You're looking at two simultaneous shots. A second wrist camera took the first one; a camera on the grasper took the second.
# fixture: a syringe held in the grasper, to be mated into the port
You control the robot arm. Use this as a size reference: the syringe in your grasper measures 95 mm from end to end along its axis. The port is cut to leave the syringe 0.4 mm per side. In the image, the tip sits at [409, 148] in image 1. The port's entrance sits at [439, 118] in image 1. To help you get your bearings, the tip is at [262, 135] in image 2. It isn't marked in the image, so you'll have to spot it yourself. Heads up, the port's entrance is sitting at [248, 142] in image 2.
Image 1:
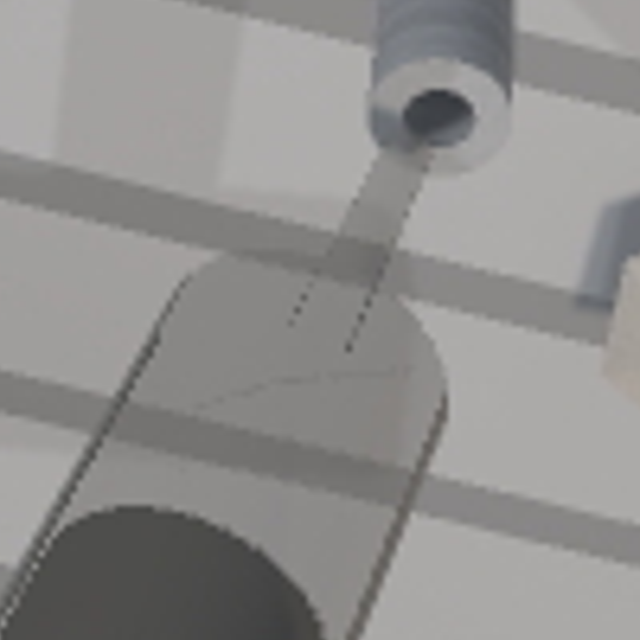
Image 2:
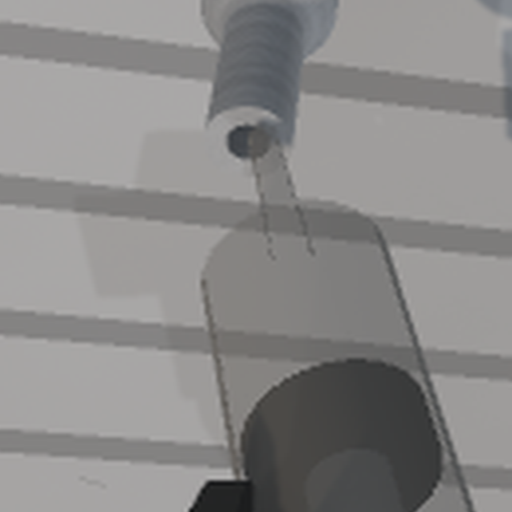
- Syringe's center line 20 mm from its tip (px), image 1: [323, 327]
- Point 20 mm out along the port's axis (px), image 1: [427, 305]
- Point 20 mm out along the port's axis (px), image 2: [230, 258]
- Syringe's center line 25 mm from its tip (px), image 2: [298, 278]
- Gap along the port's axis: 1.3 mm
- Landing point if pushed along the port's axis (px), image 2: [263, 129]
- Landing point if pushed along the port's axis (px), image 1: [410, 137]
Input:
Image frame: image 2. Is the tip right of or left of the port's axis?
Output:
Right
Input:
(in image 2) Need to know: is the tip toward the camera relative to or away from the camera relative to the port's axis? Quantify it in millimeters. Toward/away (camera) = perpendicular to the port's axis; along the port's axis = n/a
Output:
2.2 mm toward
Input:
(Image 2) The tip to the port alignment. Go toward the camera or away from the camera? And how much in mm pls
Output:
2.2 mm away
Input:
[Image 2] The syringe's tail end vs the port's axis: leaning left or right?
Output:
Right
